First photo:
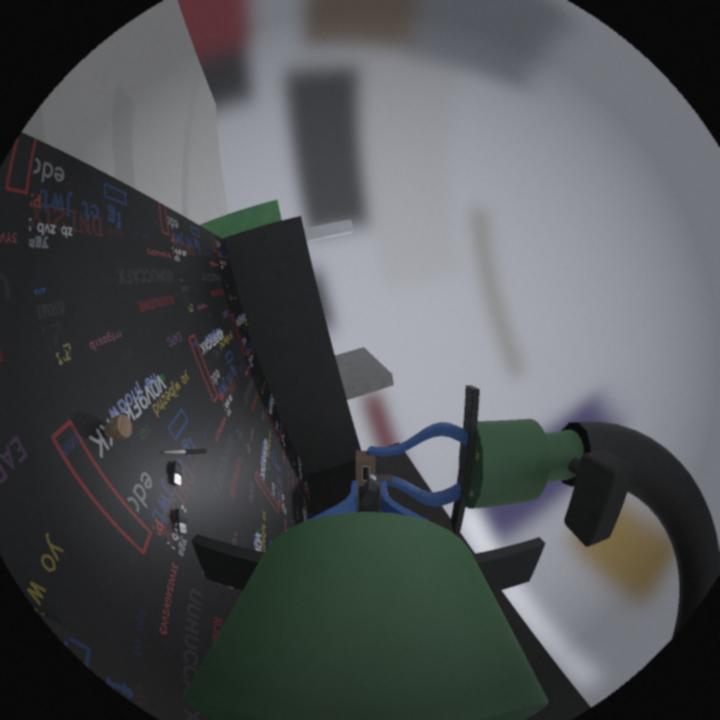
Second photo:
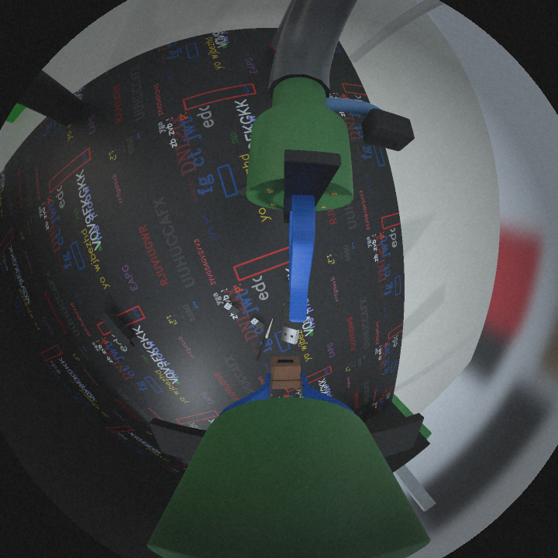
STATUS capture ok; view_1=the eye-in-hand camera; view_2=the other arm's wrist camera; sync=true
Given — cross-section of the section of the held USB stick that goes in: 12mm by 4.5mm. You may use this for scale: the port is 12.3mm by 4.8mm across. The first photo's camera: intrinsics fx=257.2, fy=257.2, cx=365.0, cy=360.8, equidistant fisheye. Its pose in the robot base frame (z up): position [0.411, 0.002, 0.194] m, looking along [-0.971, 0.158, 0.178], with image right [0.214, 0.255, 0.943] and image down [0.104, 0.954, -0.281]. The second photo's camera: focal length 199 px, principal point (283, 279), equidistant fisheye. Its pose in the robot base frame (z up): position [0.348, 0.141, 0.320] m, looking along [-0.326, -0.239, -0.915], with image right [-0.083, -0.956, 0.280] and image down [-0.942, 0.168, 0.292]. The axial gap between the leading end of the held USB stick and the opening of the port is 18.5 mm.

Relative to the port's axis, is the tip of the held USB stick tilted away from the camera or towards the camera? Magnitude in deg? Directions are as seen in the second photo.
towards, 4 degrees
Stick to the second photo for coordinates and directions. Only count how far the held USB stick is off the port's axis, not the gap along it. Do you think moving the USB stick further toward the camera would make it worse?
Yes
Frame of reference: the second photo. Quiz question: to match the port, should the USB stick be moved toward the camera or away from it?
Away from it
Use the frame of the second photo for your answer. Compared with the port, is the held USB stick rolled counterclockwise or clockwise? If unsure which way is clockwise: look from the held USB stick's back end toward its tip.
clockwise
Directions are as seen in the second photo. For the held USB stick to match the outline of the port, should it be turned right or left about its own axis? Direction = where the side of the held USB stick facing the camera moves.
right
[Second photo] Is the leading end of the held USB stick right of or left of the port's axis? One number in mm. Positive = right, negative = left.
2.7
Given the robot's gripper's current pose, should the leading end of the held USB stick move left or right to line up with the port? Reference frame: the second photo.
left
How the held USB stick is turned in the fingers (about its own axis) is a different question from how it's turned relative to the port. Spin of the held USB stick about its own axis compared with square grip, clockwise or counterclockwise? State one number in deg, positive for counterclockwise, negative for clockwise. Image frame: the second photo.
-30
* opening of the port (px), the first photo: (365, 473)
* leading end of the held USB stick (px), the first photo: (369, 482)
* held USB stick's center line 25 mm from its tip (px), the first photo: (368, 495)
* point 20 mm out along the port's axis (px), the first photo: (366, 486)
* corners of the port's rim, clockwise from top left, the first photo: (362, 466), (368, 466), (368, 480), (362, 480)
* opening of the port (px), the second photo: (285, 361)
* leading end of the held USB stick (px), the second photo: (288, 341)
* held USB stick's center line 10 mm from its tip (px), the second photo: (290, 329)
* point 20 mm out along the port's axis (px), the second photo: (285, 338)
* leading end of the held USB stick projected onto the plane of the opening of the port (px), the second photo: (289, 362)
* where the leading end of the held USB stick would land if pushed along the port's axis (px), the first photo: (367, 470)
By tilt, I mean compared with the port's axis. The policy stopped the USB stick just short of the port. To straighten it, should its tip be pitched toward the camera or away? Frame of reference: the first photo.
Its tip should be pitched toward the camera.
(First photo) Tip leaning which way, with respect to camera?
Away from the camera.
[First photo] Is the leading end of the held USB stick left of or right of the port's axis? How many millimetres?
right, 1.8 mm
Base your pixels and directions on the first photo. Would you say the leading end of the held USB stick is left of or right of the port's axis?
right
